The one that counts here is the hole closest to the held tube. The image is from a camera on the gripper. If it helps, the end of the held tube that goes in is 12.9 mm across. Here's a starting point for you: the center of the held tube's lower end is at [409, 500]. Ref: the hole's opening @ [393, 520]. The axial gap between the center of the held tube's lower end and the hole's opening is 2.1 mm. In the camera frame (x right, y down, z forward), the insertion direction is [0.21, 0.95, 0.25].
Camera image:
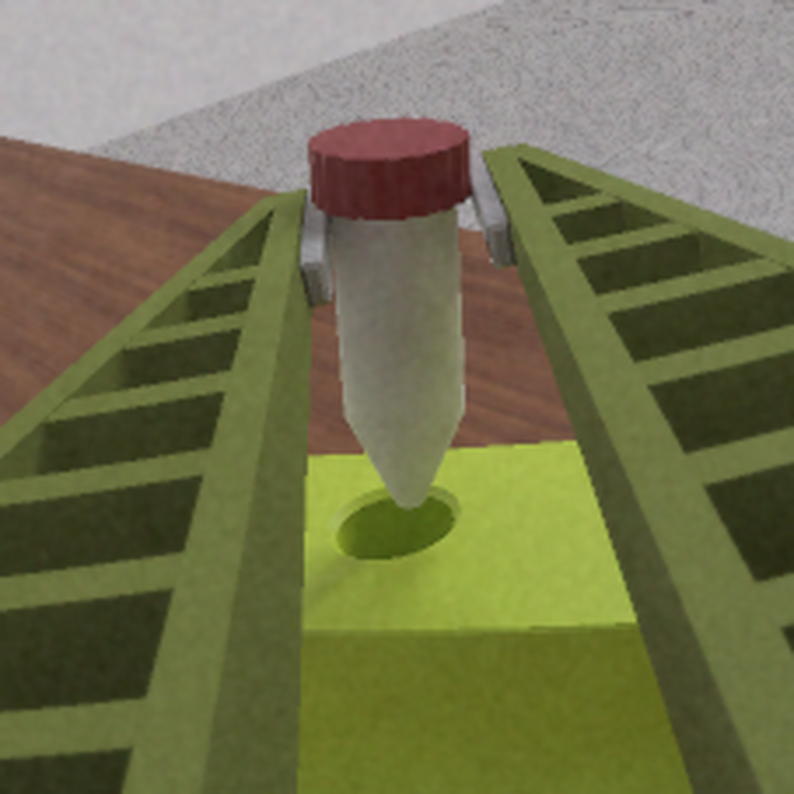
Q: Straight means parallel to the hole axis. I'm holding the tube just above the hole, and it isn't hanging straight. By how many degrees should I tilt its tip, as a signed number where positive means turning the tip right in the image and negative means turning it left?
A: 8.3°
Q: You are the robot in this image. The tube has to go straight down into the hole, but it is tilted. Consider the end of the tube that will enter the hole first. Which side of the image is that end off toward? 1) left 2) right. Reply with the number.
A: 1
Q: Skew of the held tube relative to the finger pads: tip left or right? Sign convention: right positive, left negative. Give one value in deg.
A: -8.3
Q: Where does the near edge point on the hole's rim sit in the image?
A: [400, 552]
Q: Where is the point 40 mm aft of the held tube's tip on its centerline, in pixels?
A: [389, 153]
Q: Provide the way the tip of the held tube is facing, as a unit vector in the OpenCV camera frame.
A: [0.07, 0.96, 0.26]
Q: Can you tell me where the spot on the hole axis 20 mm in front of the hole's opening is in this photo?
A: [355, 363]
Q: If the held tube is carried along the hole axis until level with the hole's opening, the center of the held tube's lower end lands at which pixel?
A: [413, 516]
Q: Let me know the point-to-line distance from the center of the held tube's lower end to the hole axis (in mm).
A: 2.3 mm
